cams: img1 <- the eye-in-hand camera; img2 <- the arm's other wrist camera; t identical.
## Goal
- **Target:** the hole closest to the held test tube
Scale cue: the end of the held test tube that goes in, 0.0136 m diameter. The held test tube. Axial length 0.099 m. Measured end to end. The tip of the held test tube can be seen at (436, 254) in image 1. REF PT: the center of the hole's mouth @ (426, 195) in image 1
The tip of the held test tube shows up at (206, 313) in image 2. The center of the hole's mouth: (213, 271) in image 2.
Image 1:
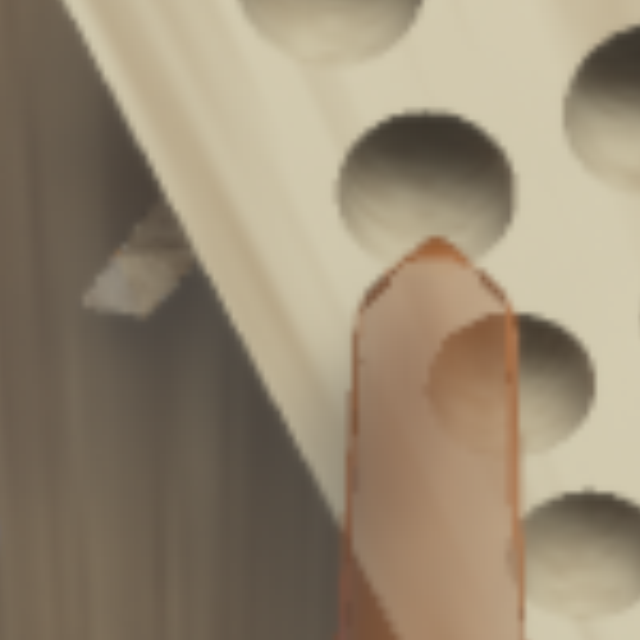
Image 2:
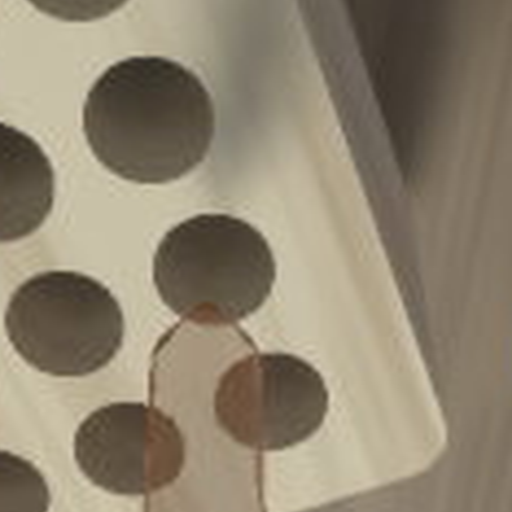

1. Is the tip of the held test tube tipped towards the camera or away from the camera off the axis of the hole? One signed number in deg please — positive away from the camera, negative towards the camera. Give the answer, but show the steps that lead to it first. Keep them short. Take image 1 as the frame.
If it were straight, the held test tube would be seen about 30° from end-on
It's seen about 30° from end-on
Its tail end leans 30 - 30 = 0°
=> 0

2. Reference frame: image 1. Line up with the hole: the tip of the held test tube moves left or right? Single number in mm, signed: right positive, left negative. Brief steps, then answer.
Tip at (436, 254), hole at (426, 195)
Gap along the axis ≈ 10.4 mm
Pushed straight in, it lands at (436, 193)
Its miss has a component of 10.3 px right
Scale that way ≈ 11.13 px/mm
Offset = 10.3 / 11.13 = 0.9 mm
=> -0.9
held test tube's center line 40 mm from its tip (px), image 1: (432, 532)
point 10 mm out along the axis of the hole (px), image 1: (425, 253)
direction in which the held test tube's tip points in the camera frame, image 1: [0.00, -0.72, 0.69]
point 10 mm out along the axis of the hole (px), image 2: (213, 311)
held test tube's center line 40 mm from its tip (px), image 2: (204, 504)
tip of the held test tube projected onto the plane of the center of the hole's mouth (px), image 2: (206, 272)

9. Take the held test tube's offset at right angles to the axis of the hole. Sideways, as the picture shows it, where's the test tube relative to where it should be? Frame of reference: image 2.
Too far left

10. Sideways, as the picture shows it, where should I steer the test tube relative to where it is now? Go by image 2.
Further right
